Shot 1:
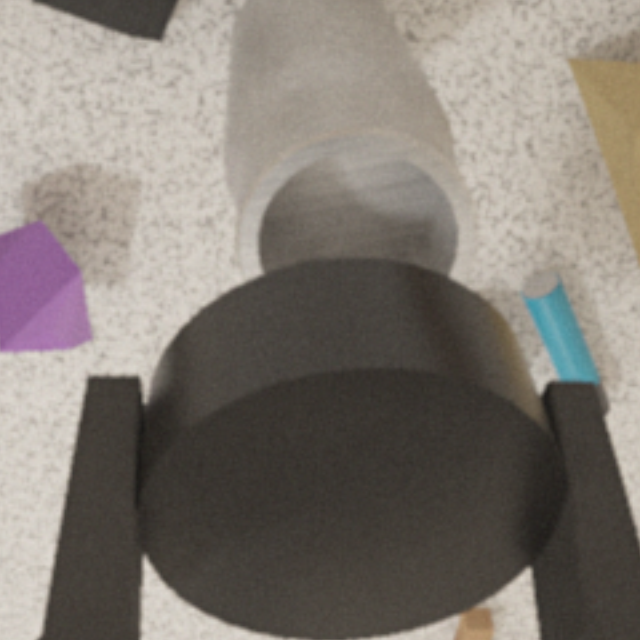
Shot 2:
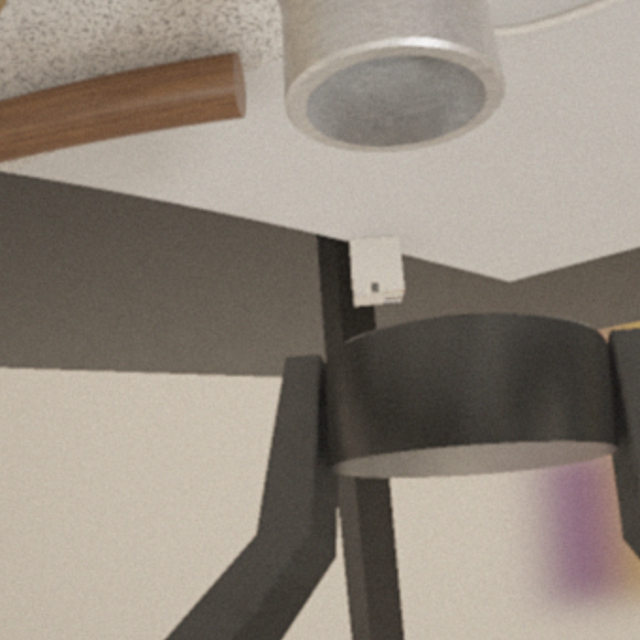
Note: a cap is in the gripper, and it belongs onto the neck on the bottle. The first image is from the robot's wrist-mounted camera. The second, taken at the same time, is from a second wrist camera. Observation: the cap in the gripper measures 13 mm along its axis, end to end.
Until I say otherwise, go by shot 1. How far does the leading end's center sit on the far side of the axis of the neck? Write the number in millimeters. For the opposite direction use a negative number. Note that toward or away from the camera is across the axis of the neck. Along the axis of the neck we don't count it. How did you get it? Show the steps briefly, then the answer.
Shot 1: leading end at (340, 414), neck at (358, 245)
Shot 2: leading end at (466, 358), neck at (396, 105)
Let g be the gap along the axis, d the offset away from shot 1's camera, and s the offset to the right in shot 1
s ≈ -4.8 mm
In shot 1 it looks 14.5 mm out along the axis: 0.47 g + 0.88 d + 0.04 s = 14.5
In shot 2 it looks 31.2 mm out along the axis: 0.86 g - 0.48 d + 0.15 s = 31.2
Solving: g = 35.8 mm, d = -2.4 mm
Answer: -2.4
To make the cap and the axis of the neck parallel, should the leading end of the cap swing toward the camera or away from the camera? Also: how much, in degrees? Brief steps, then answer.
If it were straight, the cap would be seen about 38° from end-on
It's seen about 45° from end-on
Its rear end leans 45 - 38 = 7° away from the camera, so its leading end points toward the camera
Answer: 7° away
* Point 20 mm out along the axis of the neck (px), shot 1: (377, 333)
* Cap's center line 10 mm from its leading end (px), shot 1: (350, 499)
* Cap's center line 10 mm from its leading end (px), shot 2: (472, 437)
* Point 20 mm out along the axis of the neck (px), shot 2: (411, 240)
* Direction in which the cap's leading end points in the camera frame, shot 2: [-0.04, -0.97, 0.24]
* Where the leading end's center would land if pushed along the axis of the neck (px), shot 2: (434, 104)
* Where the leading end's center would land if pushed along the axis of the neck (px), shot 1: (317, 235)
